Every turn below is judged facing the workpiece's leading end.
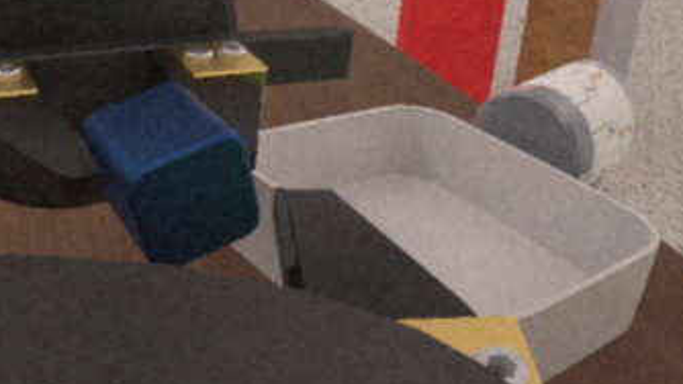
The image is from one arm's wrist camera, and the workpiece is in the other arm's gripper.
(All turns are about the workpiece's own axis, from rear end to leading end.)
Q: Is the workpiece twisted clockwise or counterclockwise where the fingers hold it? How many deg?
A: 18 deg counterclockwise
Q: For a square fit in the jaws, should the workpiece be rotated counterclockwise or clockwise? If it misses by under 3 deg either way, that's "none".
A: Clockwise
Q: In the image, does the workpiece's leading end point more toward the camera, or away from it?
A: Toward
